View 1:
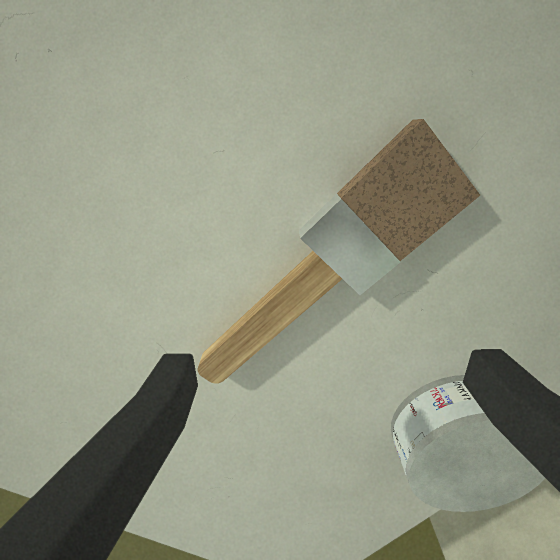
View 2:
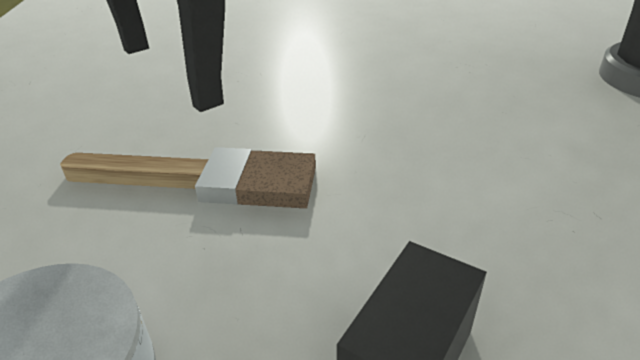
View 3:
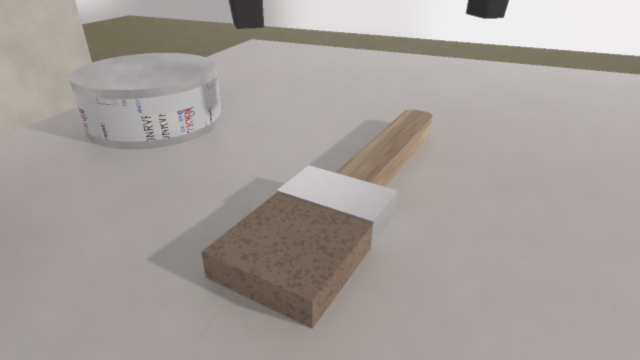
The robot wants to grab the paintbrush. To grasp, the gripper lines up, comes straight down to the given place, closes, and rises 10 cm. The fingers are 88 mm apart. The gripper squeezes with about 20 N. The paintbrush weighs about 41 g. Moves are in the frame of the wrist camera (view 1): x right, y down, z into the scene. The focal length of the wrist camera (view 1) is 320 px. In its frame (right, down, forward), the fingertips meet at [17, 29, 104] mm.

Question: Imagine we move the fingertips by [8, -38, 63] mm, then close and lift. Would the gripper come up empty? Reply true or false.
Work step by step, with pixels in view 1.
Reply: Open fingertips: [242, 264] and [411, 261]
Their height above the table: 5 mm
Way in: clear.
The fingers overlap it by 8 mm from their tips.
Width at the pads: 52 mm
Once gripped, the pads press on it about 20° from head-on.
Weight: about 41 g
Center of mass: [331, 261], 8 mm horizontally from the middle of where it's gripped
The pads can hold that.
Answer: false
